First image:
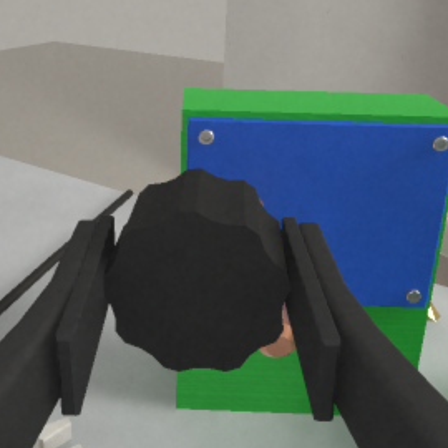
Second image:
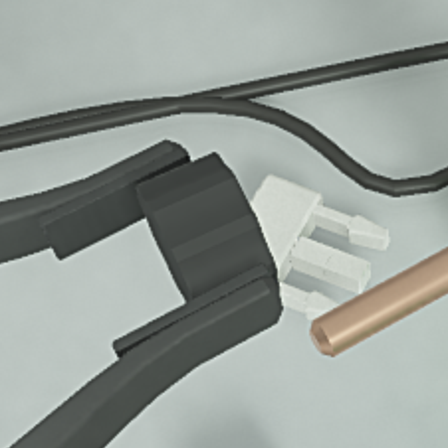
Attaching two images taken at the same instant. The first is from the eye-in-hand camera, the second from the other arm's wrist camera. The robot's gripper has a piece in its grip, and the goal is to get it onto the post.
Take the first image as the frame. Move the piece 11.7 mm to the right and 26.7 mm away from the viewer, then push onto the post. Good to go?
No. Swing the piece's tail end 4° to the right, pivoting on its leading end. Then make that move, and slide it straight on.

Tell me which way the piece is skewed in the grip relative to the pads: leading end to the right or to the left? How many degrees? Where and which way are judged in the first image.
right, 4°
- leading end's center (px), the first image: [201, 241]
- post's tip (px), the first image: [278, 346]
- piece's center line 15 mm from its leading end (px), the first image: [195, 294]
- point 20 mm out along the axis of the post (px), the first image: [297, 438]
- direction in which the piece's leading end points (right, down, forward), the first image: [0.10, -0.29, 0.95]
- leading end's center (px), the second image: [247, 222]
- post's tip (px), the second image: [315, 342]
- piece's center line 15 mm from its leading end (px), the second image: [171, 256]
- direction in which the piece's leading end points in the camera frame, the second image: [0.88, -0.42, 0.22]
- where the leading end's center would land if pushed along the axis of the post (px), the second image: [261, 215]
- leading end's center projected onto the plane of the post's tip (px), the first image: [201, 233]

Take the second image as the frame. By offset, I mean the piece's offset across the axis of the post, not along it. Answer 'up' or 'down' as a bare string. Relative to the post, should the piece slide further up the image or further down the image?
down

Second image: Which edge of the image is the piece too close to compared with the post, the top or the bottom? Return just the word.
top
